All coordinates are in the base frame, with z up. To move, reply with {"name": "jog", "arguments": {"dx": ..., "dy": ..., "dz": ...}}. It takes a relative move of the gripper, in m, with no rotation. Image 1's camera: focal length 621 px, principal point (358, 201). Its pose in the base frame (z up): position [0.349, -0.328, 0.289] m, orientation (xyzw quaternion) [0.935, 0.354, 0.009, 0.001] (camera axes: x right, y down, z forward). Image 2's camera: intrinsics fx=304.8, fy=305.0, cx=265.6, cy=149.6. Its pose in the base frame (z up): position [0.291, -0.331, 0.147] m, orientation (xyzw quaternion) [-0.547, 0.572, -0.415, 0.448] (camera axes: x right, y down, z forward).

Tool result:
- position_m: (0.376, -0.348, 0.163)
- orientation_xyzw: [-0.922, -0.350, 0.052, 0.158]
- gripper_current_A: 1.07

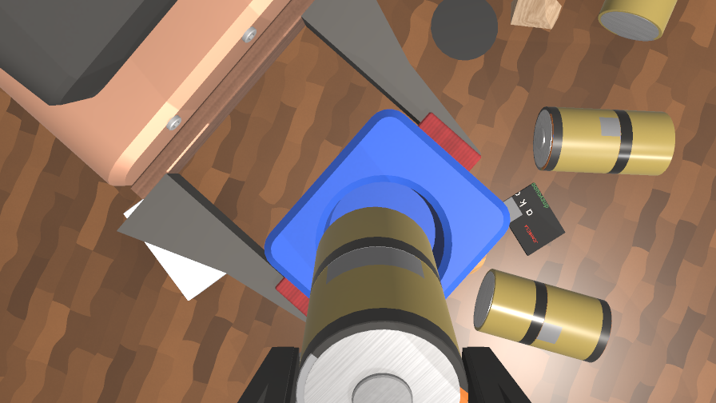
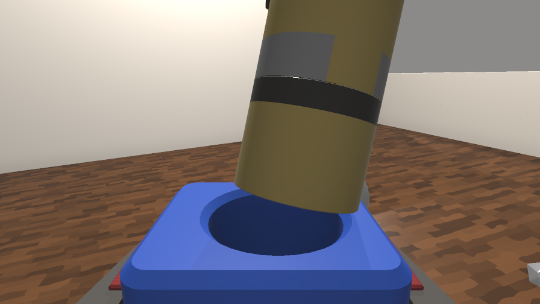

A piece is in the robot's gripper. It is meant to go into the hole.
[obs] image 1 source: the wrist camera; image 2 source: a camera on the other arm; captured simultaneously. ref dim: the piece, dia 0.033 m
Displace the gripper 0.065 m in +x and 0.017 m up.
{"name": "jog", "arguments": {"dx": 0.065, "dy": 0.000, "dz": 0.017}}
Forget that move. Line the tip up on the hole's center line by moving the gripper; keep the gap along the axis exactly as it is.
{"name": "jog", "arguments": {"dx": -0.001, "dy": 0.005, "dz": 0.000}}
